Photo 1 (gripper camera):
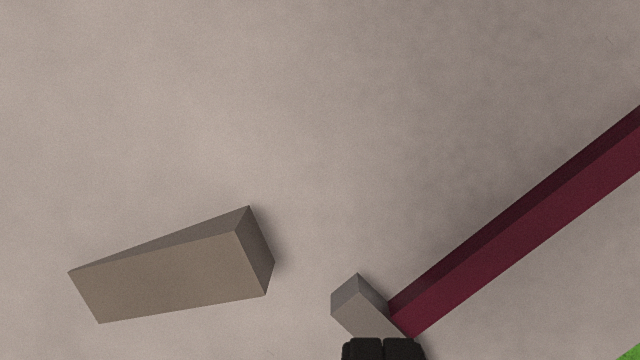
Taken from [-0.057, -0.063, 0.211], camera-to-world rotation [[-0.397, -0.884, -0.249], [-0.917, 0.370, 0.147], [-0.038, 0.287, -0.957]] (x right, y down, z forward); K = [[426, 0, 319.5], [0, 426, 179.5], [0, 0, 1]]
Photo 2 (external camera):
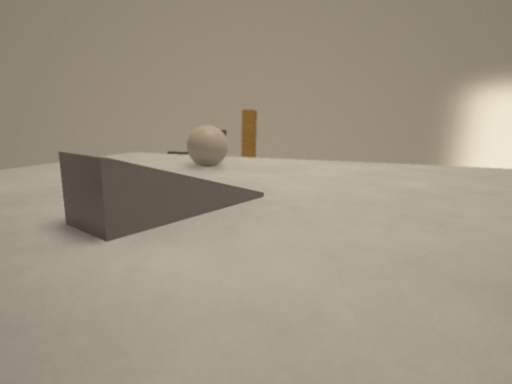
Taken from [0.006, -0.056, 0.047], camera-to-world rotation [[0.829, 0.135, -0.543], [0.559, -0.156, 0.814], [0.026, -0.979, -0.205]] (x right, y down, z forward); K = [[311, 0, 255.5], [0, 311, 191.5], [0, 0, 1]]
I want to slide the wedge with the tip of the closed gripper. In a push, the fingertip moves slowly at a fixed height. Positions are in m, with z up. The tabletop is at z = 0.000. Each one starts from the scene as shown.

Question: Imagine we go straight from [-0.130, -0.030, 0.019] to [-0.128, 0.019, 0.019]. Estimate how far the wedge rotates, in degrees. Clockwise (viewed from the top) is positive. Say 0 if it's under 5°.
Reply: 0

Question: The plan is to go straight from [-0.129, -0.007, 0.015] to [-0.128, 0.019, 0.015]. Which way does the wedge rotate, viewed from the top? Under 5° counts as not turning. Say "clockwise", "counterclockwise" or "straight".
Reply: straight

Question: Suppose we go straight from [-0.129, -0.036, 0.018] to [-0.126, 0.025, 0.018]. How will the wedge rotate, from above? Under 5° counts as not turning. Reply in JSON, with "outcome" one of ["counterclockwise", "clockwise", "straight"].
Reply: {"outcome": "straight"}
